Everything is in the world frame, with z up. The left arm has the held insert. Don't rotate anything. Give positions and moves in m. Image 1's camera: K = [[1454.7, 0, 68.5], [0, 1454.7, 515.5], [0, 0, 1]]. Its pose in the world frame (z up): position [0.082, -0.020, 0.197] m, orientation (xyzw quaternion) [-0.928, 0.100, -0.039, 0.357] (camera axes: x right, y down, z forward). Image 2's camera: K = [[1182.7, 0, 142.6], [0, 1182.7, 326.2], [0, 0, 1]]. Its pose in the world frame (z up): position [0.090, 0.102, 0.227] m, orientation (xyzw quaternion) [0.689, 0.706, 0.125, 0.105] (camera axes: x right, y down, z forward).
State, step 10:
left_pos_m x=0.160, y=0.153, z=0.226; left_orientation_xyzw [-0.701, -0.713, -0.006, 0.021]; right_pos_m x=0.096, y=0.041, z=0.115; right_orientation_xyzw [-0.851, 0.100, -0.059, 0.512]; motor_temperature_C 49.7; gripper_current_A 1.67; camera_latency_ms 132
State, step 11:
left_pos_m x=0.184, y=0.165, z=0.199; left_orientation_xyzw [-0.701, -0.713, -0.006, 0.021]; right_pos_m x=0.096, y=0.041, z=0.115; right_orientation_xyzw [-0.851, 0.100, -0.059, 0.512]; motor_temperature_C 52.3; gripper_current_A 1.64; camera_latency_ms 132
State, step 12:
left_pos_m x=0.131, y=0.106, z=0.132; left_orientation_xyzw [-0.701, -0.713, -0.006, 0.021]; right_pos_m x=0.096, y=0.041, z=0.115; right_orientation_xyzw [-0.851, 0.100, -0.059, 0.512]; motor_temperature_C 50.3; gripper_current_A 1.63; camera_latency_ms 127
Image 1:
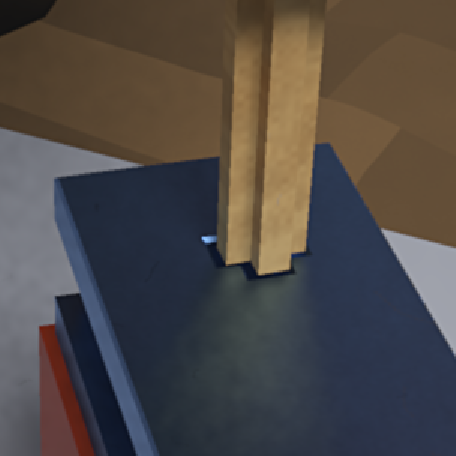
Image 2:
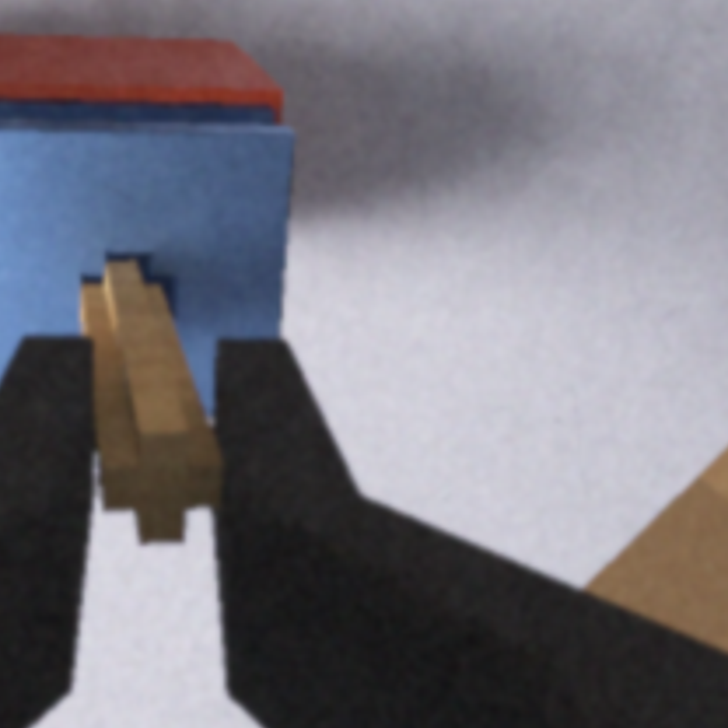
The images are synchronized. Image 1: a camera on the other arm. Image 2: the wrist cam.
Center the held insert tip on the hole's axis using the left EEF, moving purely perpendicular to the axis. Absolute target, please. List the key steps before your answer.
Now at x=0.131, y=0.106, z=0.132
Move by x=0.000, y=0.001, z=0.000
x: 0.131 + 0.000 = 0.131
y: 0.106 + 0.001 = 0.107
z: 0.132 + 0.000 = 0.132
Final answer: x=0.131, y=0.107, z=0.132
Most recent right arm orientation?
[-0.851, 0.100, -0.059, 0.512]
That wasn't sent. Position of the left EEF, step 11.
x=0.184, y=0.165, z=0.199
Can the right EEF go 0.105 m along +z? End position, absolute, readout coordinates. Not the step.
x=0.096, y=0.041, z=0.220
